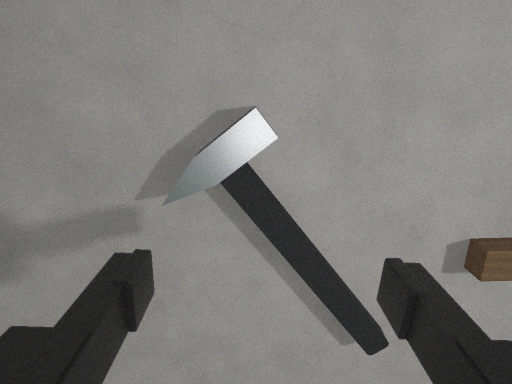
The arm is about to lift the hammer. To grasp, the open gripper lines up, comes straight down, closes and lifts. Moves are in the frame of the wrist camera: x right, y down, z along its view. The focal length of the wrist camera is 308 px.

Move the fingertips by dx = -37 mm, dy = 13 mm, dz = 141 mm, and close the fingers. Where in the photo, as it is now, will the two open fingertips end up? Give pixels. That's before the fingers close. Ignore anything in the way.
(165, 245) and (275, 248)

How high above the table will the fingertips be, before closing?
9 mm

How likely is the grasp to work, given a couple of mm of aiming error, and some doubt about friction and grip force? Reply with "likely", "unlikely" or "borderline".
unlikely
